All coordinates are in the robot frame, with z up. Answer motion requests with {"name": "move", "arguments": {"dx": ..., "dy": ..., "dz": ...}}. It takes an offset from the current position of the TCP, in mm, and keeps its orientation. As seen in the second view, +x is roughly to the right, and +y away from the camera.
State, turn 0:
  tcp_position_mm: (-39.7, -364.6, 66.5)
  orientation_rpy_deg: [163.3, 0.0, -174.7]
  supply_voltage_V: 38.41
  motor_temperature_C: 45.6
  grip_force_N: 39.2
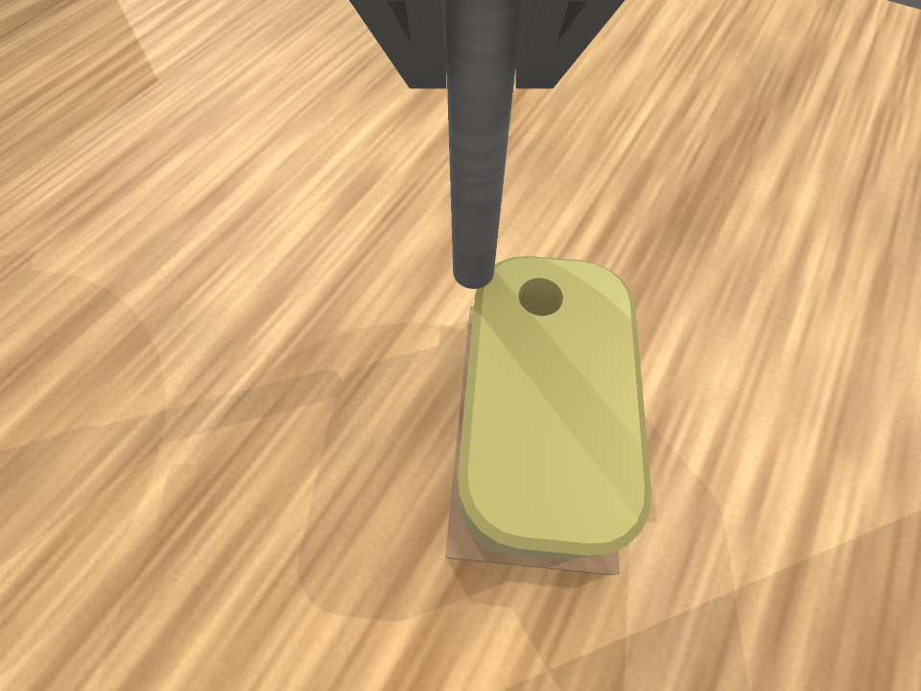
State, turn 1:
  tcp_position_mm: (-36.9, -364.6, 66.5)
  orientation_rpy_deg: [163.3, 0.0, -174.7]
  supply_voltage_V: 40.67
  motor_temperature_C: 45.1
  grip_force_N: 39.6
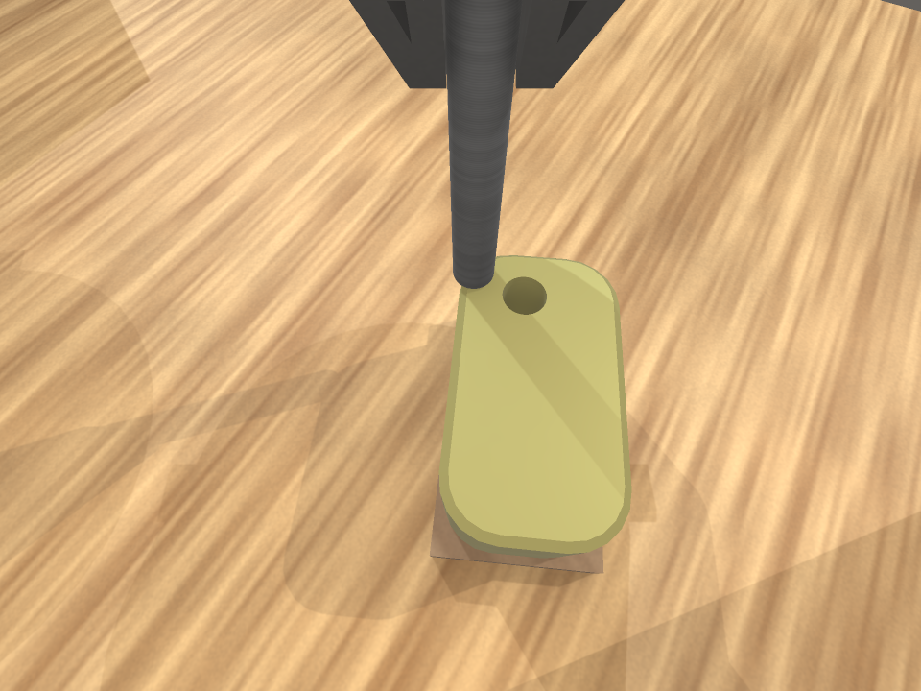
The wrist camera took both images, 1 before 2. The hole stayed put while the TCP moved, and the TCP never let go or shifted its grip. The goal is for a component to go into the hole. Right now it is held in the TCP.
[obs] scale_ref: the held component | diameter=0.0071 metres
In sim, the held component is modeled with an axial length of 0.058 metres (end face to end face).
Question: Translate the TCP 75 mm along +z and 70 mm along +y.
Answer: {"name": "move", "arguments": {"dx": 0.0, "dy": 70.0, "dz": 75.0}}
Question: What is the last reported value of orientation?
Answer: [163.3, 0.0, -174.7]
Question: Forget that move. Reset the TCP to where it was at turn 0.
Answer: {"name": "move", "arguments": {"dx": -2.8, "dy": 0.0, "dz": 0.0}}
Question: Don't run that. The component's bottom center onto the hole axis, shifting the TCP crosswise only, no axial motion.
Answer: {"name": "move", "arguments": {"dx": 9.1, "dy": -3.6, "dz": 0.0}}
